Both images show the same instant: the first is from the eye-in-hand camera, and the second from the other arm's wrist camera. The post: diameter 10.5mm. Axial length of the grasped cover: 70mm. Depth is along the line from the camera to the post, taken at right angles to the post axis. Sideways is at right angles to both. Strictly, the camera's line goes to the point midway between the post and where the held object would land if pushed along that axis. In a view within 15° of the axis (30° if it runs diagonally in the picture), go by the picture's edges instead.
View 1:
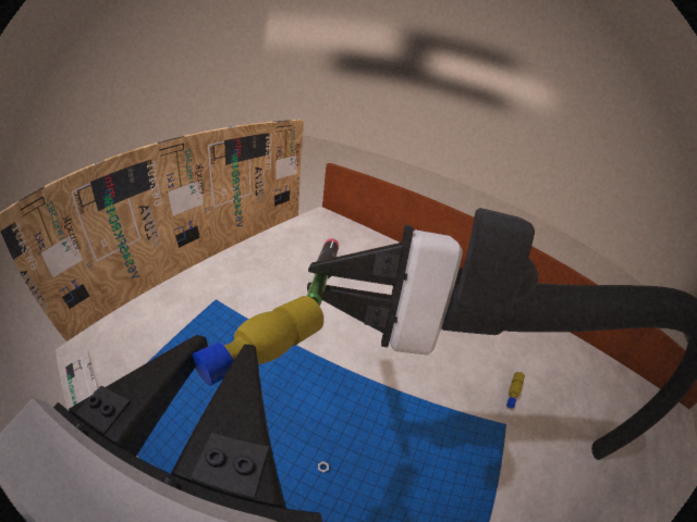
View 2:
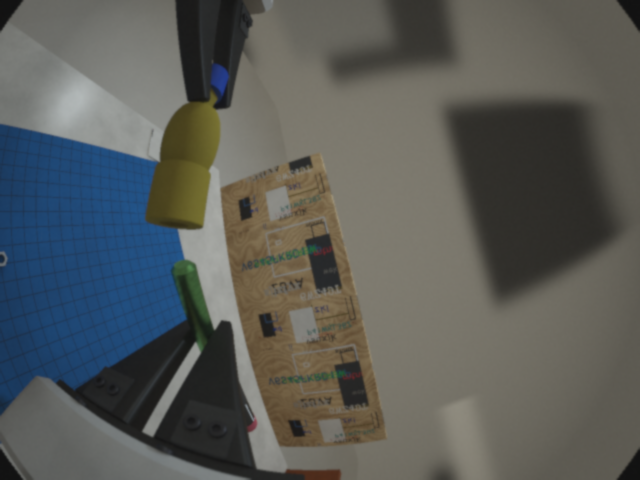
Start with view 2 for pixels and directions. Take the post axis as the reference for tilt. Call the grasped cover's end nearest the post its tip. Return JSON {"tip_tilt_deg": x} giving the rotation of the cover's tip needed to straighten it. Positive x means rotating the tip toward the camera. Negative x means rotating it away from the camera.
{"tip_tilt_deg": -25.0}

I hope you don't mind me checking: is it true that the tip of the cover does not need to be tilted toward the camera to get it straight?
Yes

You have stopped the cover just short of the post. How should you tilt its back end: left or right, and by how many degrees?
Left, 18.9°

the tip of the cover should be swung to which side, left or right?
right
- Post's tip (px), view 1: (313, 301)
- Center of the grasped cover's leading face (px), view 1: (309, 314)
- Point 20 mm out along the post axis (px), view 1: (307, 318)
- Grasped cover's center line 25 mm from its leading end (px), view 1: (277, 331)
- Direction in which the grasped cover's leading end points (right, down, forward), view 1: [0.53, -0.20, 0.83]
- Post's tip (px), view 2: (182, 263)
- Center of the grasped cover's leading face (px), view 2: (173, 224)
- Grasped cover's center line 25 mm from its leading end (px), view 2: (186, 158)
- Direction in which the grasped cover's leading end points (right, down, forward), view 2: [-0.04, 0.99, -0.14]
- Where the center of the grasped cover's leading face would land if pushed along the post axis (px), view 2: (182, 263)
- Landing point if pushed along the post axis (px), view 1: (312, 301)
